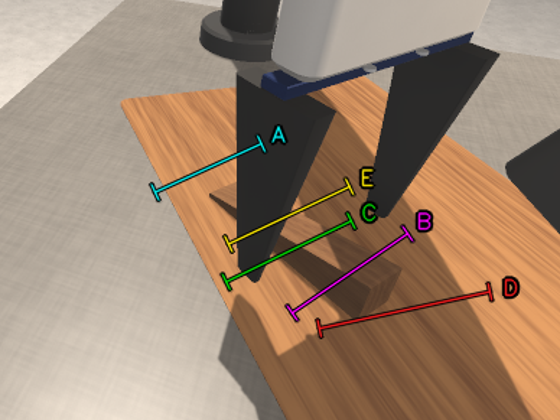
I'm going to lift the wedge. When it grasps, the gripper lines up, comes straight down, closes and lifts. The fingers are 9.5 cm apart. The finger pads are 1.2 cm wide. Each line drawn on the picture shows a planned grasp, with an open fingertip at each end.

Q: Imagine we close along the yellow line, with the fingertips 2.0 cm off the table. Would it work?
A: No.
